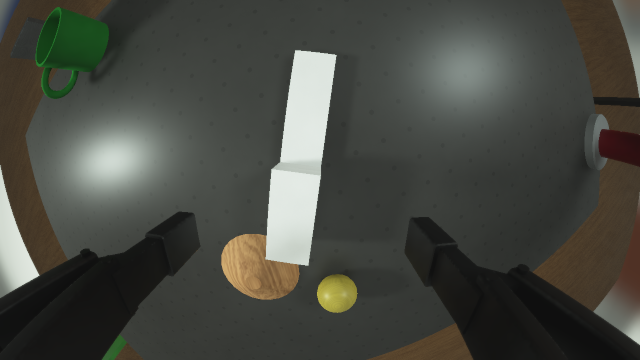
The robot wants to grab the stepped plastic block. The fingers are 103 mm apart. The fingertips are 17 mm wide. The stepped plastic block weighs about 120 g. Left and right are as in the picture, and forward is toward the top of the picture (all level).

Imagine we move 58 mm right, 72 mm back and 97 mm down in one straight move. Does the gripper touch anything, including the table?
Yes.

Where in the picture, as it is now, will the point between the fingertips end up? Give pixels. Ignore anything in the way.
(369, 257)

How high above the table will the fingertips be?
2 mm

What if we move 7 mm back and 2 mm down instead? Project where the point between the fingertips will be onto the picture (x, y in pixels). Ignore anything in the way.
(299, 248)

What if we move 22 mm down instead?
(301, 219)
